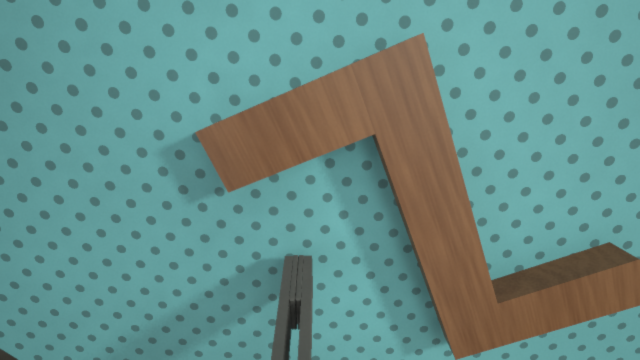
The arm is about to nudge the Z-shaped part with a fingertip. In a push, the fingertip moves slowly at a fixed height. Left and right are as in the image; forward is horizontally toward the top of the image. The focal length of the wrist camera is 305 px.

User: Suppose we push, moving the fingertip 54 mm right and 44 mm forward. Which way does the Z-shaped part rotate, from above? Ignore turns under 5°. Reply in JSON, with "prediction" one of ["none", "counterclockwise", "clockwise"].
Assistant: {"prediction": "clockwise"}

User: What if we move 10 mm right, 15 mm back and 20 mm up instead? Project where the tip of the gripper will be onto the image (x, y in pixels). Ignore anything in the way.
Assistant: (327, 344)
